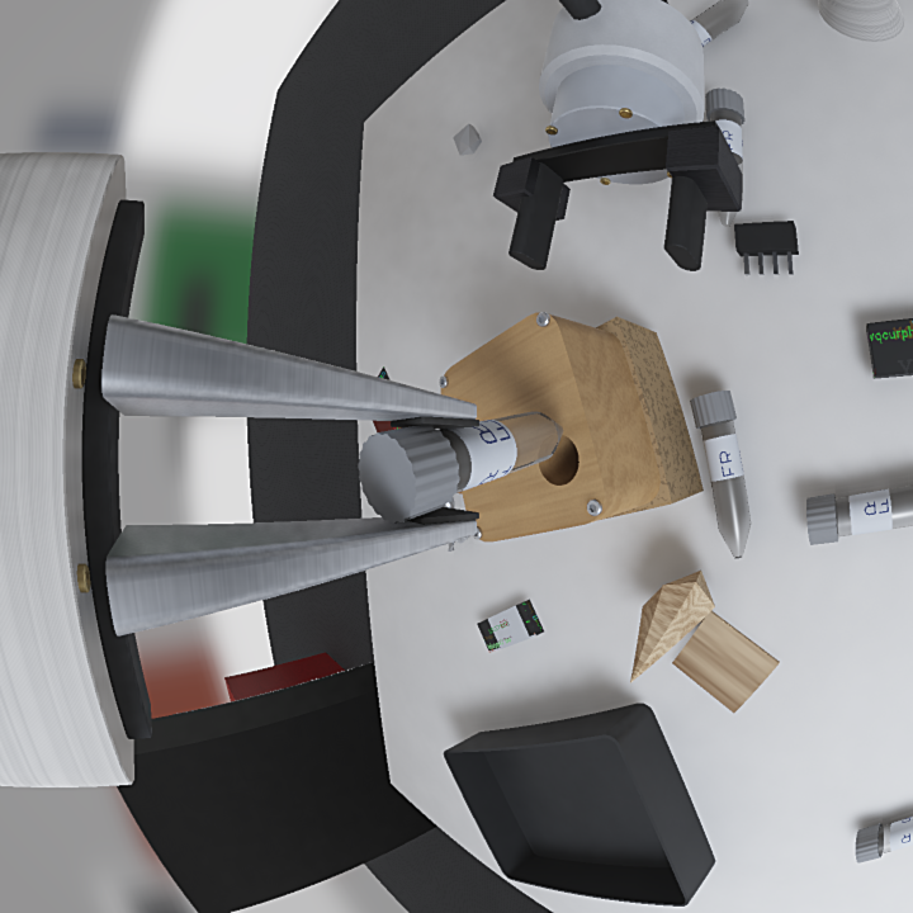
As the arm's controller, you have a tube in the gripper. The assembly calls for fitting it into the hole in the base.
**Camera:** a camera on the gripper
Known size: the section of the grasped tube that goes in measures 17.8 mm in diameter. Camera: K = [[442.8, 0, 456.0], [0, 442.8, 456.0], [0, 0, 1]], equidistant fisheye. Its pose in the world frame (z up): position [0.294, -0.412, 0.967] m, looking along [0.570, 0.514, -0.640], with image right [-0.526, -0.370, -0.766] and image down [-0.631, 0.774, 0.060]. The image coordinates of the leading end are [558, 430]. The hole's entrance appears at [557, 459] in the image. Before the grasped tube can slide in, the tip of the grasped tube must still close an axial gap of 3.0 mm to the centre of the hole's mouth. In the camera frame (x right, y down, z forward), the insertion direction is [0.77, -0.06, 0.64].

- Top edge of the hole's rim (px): [556, 434]
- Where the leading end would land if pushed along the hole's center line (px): [562, 430]
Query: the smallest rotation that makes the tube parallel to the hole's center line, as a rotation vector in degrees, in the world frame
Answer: [1, 10, 0]
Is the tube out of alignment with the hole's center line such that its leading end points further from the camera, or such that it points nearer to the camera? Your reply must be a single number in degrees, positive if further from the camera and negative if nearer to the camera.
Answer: 7
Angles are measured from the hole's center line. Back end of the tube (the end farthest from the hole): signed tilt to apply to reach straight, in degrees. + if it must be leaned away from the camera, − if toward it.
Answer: 7°
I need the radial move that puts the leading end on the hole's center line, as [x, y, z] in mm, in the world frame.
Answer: [-4.8, 10.7, 0.0]
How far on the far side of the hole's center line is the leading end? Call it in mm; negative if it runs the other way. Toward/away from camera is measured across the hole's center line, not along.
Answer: -3.4
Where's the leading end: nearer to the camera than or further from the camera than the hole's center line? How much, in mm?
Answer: Nearer, 3.4 mm
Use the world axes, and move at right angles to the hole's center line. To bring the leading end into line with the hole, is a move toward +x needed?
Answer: No
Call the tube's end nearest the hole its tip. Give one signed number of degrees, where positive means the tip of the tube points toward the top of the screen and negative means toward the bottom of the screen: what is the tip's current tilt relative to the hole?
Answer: 7
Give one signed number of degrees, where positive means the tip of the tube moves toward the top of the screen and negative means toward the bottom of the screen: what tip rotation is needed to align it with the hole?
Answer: -7
